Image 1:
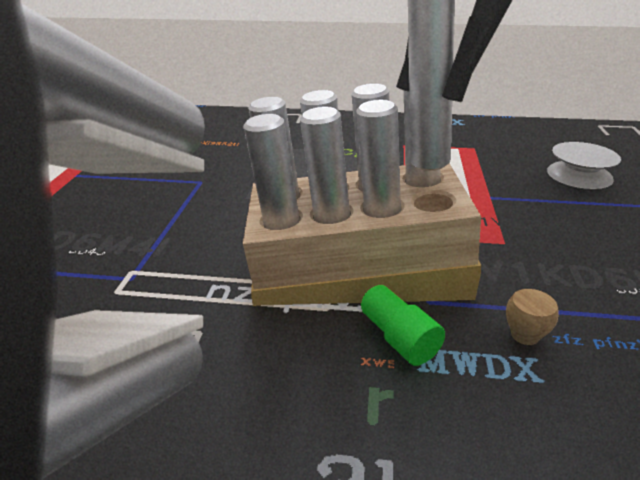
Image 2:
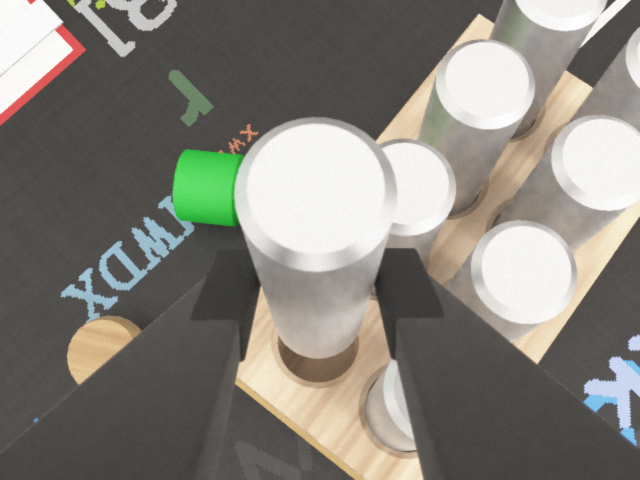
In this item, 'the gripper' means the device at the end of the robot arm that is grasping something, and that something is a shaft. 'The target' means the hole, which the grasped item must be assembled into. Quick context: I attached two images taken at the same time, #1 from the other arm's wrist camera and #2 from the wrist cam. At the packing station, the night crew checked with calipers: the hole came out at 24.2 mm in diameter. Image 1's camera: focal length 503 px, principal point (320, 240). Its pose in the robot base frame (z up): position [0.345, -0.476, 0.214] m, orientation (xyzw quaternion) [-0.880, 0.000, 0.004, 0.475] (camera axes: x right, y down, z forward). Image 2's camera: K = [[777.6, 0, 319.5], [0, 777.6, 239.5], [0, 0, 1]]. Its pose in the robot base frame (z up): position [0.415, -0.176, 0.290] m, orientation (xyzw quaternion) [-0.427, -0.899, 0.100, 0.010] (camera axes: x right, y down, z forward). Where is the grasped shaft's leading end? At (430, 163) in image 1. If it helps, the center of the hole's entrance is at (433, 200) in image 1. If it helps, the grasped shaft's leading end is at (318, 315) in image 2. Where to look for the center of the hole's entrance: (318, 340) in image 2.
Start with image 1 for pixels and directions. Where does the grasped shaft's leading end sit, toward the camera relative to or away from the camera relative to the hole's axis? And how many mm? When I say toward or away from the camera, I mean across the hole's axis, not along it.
2 mm toward
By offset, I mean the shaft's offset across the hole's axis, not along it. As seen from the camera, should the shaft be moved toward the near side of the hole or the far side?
far
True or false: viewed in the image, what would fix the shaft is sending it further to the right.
True
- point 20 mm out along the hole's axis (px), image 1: (433, 171)
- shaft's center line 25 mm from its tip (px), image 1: (430, 123)
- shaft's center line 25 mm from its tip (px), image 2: (317, 295)
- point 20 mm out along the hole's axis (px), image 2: (318, 329)
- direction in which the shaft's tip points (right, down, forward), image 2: [0.00, 0.27, 0.96]
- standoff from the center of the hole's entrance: 26 mm
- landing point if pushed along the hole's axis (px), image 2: (318, 331)
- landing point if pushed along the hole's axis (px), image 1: (430, 202)
